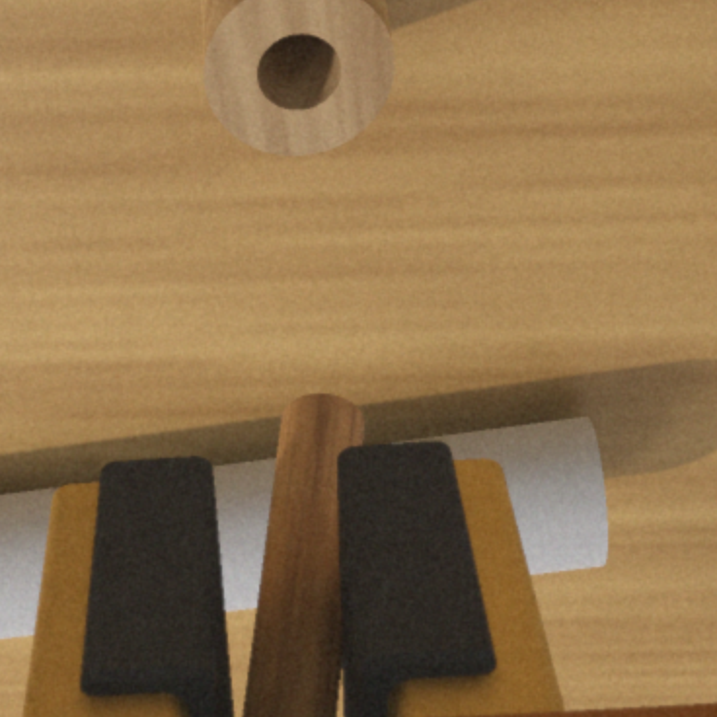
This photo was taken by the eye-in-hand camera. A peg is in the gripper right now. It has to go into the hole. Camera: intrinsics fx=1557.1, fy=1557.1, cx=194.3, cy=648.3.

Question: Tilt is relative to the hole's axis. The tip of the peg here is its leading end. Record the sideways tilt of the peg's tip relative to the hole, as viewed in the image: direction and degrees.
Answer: Right, 8°
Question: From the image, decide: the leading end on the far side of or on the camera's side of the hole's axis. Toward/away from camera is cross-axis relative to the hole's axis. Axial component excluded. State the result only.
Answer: far side
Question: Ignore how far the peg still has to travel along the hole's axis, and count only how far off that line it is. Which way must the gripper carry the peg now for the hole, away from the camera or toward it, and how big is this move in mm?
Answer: Toward the camera, 9.5 mm.
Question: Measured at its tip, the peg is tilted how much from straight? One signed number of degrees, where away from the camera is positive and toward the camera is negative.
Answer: -3°
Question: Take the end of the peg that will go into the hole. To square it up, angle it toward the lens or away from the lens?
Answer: Away from the lens
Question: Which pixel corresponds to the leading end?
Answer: (322,421)
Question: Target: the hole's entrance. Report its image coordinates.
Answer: (299,72)
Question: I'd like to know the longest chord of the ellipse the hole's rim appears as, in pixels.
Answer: 85
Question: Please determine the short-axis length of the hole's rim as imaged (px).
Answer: 76
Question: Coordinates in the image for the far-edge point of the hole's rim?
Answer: (302,110)
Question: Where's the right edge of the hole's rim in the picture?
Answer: (341,67)
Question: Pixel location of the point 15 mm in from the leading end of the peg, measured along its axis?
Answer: (305,578)
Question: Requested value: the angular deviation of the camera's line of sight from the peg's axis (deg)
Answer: 48
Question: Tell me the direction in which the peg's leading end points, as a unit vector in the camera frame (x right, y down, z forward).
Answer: [0.13, -0.82, 0.55]
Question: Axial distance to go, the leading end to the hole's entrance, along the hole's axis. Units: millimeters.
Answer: 32.5 mm
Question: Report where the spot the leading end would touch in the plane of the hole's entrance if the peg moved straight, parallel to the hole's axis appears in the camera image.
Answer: (301,169)
